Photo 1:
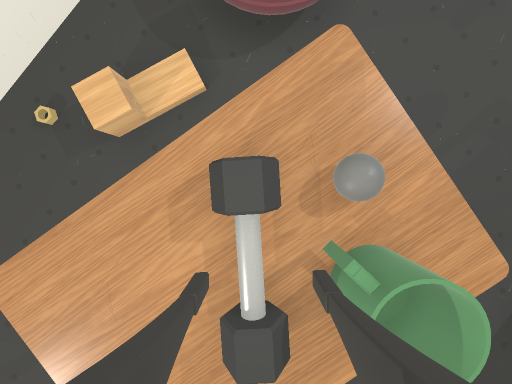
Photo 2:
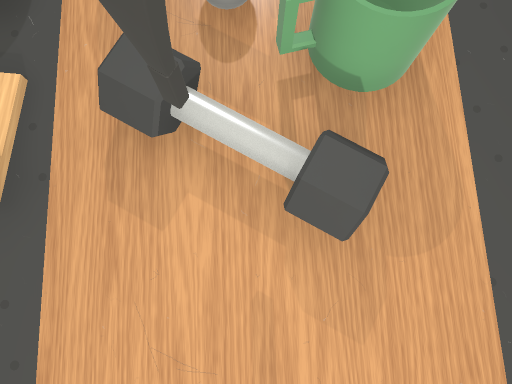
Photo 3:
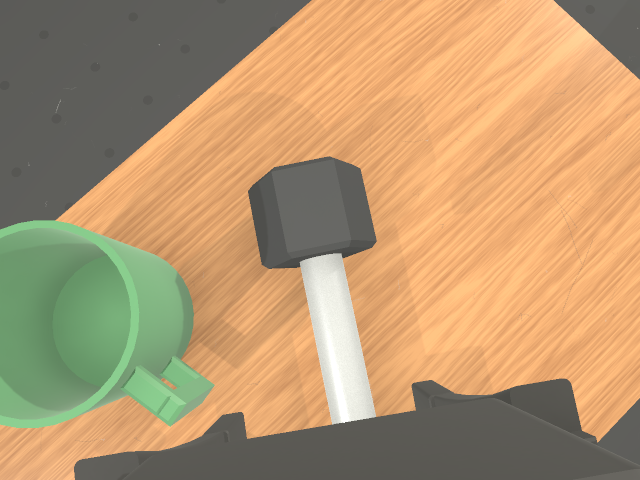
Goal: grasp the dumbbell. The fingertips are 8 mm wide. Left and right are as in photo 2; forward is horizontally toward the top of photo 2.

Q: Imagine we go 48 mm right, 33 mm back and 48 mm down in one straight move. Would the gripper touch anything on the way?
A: No
